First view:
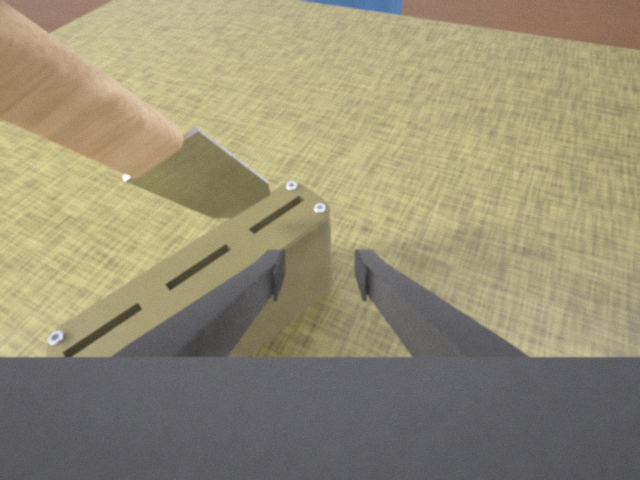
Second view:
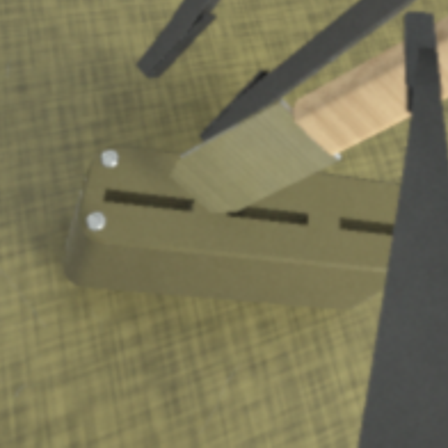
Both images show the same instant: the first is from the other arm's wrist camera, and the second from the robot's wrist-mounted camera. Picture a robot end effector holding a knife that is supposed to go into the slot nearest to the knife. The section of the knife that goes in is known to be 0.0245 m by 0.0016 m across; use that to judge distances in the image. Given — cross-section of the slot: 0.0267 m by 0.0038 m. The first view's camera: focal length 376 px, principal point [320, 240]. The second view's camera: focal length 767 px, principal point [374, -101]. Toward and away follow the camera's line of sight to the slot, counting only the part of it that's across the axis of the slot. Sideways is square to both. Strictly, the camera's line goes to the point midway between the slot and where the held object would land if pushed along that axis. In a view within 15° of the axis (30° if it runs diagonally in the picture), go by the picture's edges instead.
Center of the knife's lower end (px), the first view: [250, 206]
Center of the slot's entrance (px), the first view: [277, 214]
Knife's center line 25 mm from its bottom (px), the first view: [212, 184]
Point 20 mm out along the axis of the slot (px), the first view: [269, 178]
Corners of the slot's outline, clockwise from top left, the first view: [248, 229], [299, 195], [304, 199], [253, 234]
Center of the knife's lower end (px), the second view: [191, 193]
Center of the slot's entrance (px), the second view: [149, 200]
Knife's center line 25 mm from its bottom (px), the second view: [250, 161]
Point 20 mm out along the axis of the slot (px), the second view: [161, 178]
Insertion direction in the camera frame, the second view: [-0.37, 0.59, 0.72]
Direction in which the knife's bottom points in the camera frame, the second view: [-0.77, 0.51, 0.40]
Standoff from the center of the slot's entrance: 12.4 mm
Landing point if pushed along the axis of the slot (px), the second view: [183, 206]
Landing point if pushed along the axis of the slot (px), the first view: [256, 226]

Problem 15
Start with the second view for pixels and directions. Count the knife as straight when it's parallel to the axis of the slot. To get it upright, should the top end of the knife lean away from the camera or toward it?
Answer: toward

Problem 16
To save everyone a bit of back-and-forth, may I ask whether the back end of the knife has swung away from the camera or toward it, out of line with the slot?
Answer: Away

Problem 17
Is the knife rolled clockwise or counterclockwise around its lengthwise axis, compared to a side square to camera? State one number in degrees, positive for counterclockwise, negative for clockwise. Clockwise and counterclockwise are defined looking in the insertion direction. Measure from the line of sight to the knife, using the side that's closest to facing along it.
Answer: 32

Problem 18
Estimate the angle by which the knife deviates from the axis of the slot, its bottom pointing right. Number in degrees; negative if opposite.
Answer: -23

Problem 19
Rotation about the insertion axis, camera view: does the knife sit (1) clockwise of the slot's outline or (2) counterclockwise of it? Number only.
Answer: 1

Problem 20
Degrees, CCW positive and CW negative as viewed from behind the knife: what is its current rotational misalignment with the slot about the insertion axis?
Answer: -21°

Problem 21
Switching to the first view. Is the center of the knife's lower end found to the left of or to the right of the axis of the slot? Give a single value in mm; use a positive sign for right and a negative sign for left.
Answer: -9.4

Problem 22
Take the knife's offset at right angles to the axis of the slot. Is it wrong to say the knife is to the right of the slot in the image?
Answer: Yes
